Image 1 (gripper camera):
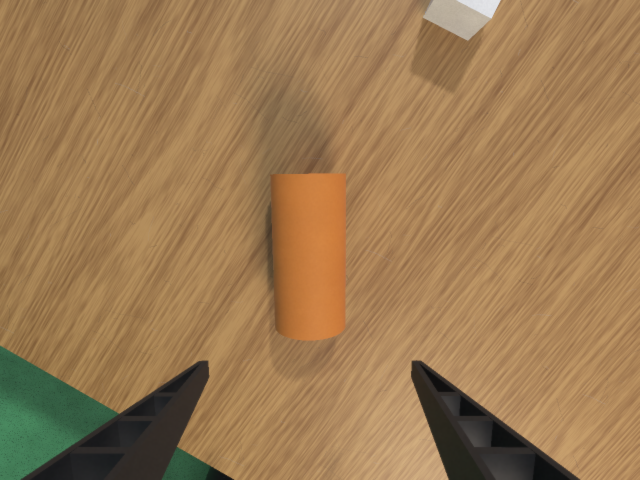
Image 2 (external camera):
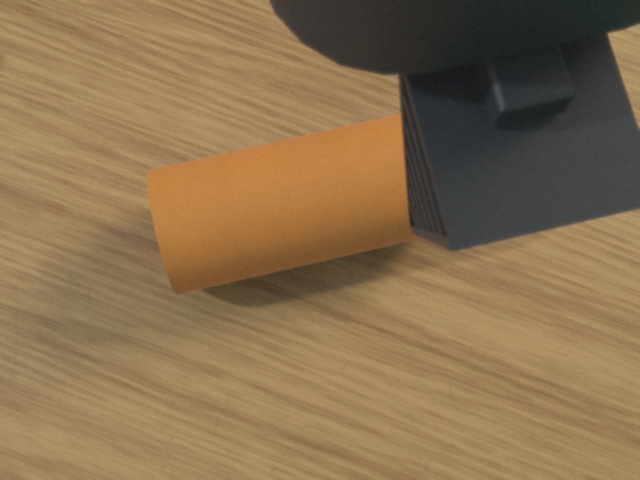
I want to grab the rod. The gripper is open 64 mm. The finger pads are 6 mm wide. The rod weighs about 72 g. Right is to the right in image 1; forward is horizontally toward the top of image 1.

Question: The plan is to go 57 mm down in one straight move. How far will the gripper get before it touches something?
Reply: All the way
